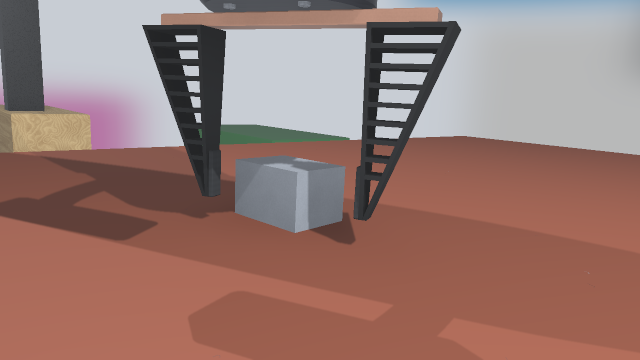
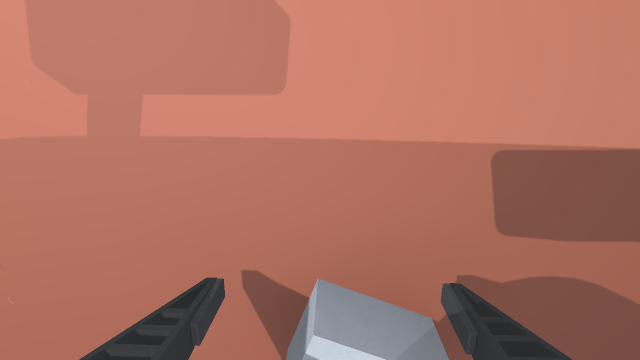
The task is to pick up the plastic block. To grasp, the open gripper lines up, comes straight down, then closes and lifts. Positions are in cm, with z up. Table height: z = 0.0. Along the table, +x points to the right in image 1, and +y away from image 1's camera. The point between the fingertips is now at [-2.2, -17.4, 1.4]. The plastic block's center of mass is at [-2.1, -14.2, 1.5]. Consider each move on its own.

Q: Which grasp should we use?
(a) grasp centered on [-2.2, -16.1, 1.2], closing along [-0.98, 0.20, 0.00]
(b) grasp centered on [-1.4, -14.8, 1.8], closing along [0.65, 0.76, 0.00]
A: (b)

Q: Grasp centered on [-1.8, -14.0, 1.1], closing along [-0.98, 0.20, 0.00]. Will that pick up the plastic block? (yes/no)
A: yes

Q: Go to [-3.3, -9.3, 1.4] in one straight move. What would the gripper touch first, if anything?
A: The plastic block

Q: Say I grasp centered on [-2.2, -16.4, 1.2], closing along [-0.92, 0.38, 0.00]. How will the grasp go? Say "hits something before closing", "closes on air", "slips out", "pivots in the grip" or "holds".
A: slips out

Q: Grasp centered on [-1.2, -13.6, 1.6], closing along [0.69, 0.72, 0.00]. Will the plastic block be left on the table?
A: No

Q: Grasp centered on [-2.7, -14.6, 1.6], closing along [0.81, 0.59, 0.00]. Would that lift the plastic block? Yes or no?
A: Yes

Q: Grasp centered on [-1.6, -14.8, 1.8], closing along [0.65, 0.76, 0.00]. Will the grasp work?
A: Yes.

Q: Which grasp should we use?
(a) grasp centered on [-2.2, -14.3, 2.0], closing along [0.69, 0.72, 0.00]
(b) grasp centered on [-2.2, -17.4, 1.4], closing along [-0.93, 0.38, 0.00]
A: (a)

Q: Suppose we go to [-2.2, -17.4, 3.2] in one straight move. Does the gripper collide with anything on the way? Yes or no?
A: No

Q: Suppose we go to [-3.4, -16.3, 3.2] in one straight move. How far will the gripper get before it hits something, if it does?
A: All the way
